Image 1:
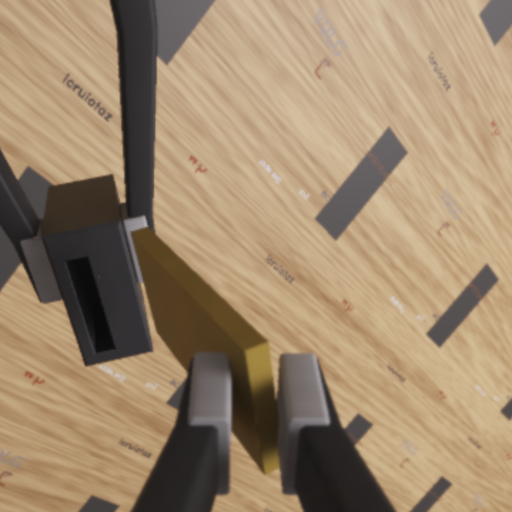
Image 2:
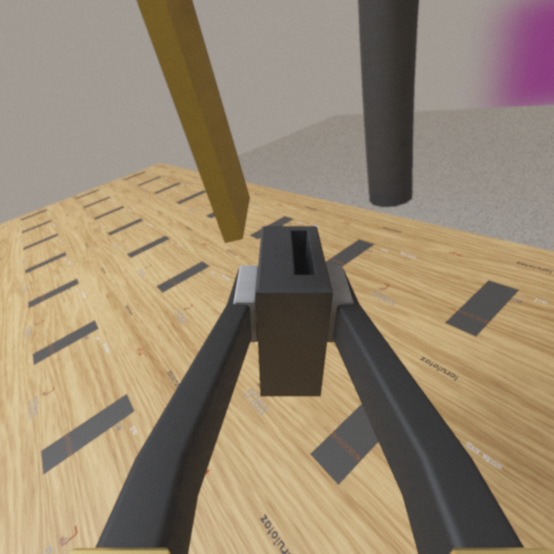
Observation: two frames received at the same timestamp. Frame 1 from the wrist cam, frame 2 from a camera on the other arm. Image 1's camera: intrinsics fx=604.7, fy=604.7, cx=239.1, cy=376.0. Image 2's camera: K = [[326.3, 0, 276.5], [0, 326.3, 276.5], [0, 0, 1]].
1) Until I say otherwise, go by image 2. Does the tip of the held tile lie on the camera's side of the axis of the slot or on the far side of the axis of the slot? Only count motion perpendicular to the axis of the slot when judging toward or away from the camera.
camera's side
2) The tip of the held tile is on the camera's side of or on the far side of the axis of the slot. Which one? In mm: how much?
camera's side, 14 mm
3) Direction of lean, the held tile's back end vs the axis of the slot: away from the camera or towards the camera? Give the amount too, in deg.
away, 1°
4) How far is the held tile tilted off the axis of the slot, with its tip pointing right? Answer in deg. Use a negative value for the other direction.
13
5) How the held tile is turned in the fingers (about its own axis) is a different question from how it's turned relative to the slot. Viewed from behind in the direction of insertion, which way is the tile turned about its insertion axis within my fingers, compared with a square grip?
Anticlockwise
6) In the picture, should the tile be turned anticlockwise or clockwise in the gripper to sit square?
clockwise
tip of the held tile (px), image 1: (152, 281)
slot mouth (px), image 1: (91, 308)
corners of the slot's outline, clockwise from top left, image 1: (65, 261), (87, 257), (114, 349), (95, 354)
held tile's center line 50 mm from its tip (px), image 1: (214, 353)
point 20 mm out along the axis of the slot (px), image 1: (92, 335)
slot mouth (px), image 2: (301, 249)
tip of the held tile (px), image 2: (239, 217)
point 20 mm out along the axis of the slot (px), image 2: (304, 202)
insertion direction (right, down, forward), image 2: [0.00, 0.83, 0.55]
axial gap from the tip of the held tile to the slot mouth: 20 mm
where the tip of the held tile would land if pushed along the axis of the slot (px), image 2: (242, 267)
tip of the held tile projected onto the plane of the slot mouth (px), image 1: (146, 257)
